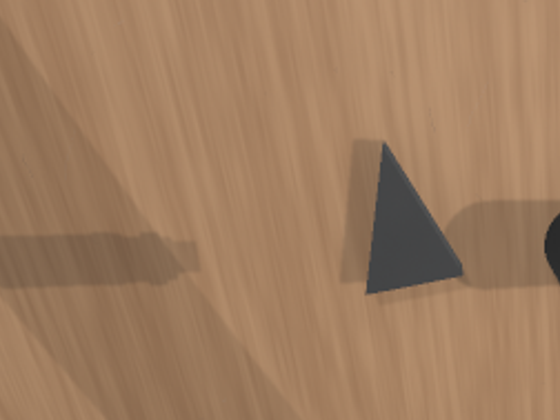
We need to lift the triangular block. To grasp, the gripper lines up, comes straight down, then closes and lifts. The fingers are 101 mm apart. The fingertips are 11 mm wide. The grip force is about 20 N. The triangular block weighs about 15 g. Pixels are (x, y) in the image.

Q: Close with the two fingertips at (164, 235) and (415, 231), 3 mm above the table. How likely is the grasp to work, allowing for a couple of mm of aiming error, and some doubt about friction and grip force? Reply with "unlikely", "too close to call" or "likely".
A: unlikely
